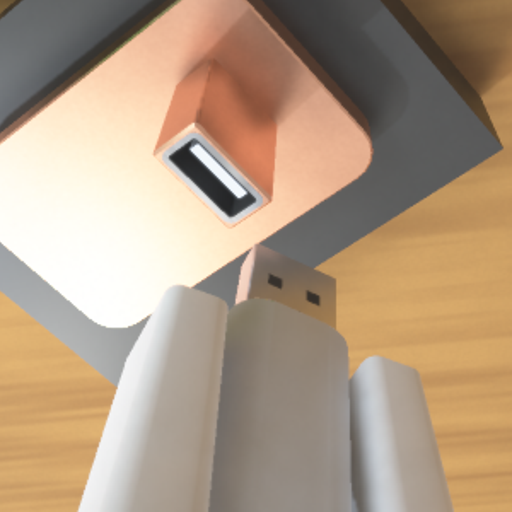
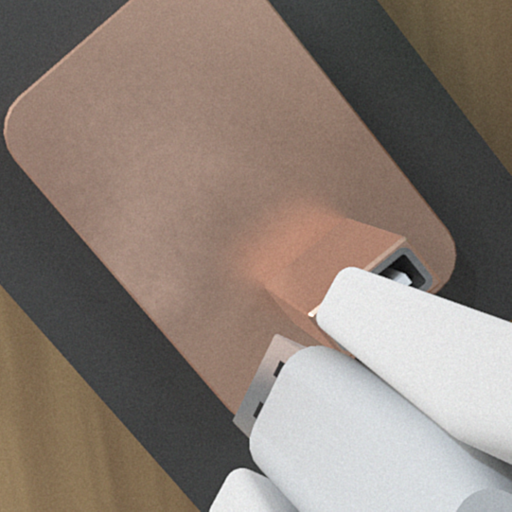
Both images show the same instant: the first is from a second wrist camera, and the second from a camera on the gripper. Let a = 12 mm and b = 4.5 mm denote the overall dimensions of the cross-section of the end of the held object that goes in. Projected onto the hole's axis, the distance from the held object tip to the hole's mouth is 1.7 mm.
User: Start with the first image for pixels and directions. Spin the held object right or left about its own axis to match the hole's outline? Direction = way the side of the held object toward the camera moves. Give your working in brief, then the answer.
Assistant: Across its leading end, its midline runs from (248, 253) to (329, 289)
Matched to the hole, that would run from (260, 241) to (317, 301)
So it's rolled about 24° left
Answer: Right
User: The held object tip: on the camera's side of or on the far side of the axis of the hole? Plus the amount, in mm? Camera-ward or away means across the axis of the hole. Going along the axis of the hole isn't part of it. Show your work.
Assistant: The first image: leading end at (289, 271), hole at (213, 178)
The second image: leading end at (269, 384), hole at (375, 299)
Let g be the gap along the axis, d the offset away from the first image's camera, and s the offset to the right in the first image
s ≈ 11.1 mm
In the first image it looks 10.0 mm out along the axis: 0.59 g + 0.81 d - 0.08 s = 10.0
In the second image it looks -5.7 mm out along the axis: 0.44 g - 0.83 d + 0.34 s = -5.7
Solving: g = 1.6 mm, d = 12.3 mm
Answer: Far side, 12.3 mm
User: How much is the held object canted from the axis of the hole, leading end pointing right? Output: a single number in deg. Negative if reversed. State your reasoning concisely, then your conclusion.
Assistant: Leading end at (289, 271)
30 mm back along its center line: (270, 486)
If it were straight, that would be at (282, 496)
The difference has a component of 13.3 px left
At about 10.53 px/mm, that's 13.3 / 10.53 = 1.3 mm
Its back end leans asin(1.3 / 30) = 2° that way, so its leading end points right
Answer: 2
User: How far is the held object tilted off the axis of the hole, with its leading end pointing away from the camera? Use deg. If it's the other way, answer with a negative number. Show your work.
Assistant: Leading end at (289, 271)
30 mm back along its center line: (270, 486)
If it were straight, that would be at (282, 496)
The difference has a component of 8.2 px towards the camera
At about 7.19 px/mm, that's 8.2 / 7.19 = 1.1 mm
Its back end leans asin(1.1 / 30) = 2° that way, so its leading end points away from the camera
Answer: 2
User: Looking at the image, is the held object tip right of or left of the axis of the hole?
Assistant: Right
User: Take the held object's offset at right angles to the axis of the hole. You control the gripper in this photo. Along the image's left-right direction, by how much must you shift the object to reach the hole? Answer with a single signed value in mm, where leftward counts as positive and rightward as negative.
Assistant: +11.1 mm
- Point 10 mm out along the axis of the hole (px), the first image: (202, 230)
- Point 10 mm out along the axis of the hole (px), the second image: (413, 318)
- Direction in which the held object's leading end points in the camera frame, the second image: [-0.07, -0.11, 0.99]
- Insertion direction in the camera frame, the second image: [-0.03, -0.15, 0.99]
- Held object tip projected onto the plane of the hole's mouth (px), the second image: (265, 380)
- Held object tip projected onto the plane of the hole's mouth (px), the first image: (289, 263)
